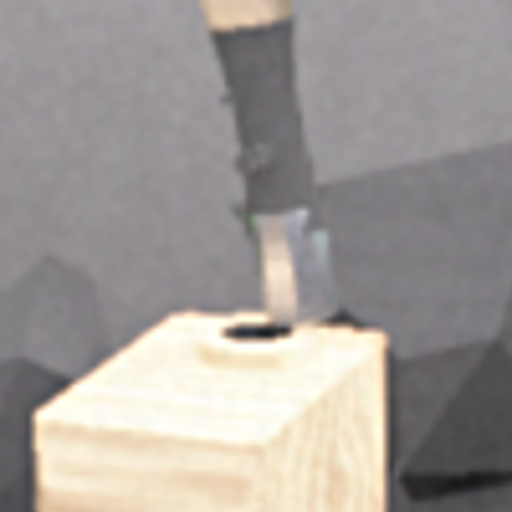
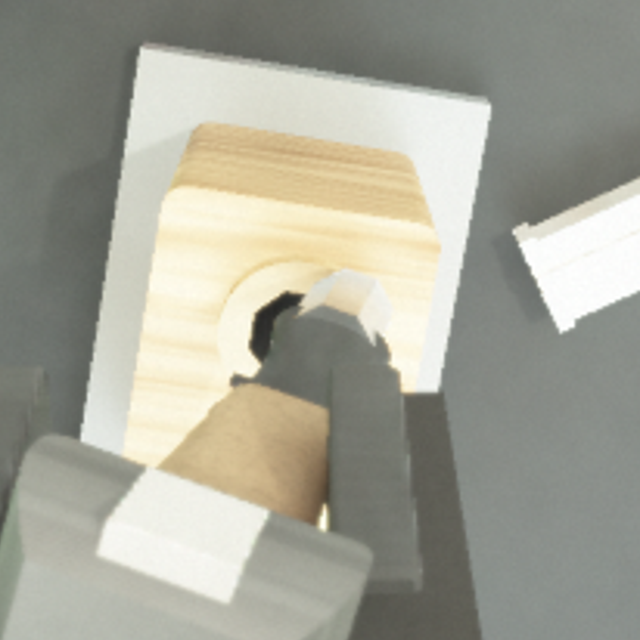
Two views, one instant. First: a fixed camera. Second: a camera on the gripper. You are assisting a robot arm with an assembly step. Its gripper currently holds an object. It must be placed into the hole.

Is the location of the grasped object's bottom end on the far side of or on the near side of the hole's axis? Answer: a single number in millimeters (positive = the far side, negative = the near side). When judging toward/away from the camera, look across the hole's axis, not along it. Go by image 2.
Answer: -3

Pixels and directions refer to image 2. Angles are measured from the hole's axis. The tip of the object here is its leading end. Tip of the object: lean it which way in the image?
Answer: Left

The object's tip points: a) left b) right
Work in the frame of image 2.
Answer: b

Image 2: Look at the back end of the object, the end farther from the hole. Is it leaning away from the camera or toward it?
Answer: Toward it

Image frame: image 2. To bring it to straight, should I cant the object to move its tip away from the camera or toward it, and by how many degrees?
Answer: Tip toward the camera, 2°

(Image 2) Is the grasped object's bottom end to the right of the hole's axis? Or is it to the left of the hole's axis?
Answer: Right

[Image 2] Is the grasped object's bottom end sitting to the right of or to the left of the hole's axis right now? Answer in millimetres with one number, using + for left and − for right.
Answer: -6
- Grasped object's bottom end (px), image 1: [304, 317]
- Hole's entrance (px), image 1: [256, 332]
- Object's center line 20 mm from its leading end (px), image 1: [275, 157]
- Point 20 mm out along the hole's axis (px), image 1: [255, 171]
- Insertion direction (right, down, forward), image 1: [0.00, 0.88, 0.48]
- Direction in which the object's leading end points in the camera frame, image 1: [0.17, 0.89, 0.42]
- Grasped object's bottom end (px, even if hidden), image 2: [350, 310]
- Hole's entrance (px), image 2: [296, 337]
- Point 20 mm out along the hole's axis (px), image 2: [294, 412]
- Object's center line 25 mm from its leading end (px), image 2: [304, 392]
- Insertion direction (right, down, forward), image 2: [-0.01, -0.14, 0.99]
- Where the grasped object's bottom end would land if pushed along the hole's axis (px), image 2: [349, 307]
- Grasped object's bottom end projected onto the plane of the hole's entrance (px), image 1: [304, 327]

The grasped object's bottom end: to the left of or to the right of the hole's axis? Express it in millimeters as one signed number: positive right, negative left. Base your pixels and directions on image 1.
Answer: 6

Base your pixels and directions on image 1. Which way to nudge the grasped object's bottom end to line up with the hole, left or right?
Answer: Left
